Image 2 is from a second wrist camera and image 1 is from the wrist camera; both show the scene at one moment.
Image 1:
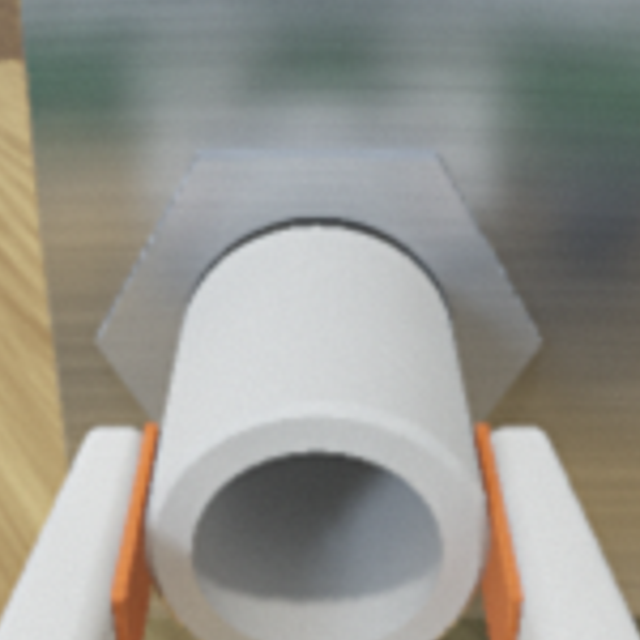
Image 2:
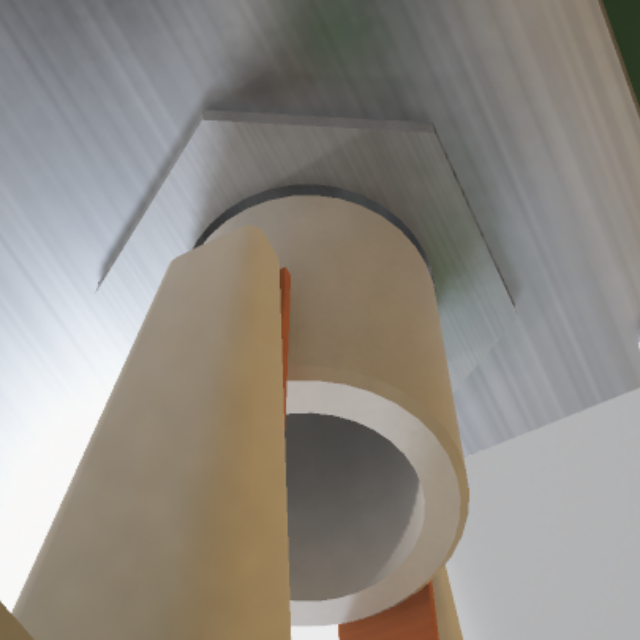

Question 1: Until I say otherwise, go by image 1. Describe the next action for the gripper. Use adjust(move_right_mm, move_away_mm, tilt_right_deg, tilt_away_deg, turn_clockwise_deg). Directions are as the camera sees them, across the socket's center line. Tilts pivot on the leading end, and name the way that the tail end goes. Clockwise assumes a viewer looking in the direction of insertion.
adjust(0.1, 0.0, 0, 0, 0)

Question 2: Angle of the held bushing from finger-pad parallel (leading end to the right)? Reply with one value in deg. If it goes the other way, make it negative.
0
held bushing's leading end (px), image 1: (316, 352)
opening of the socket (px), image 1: (318, 342)
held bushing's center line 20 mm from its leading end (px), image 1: (316, 468)
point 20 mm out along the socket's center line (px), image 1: (317, 454)
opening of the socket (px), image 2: (307, 306)
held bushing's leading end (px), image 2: (308, 316)
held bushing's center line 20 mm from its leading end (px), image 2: (307, 428)
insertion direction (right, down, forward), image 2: [0.00, -0.58, 0.81]
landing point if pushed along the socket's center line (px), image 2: (308, 306)
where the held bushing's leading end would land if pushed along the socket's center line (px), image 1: (317, 342)
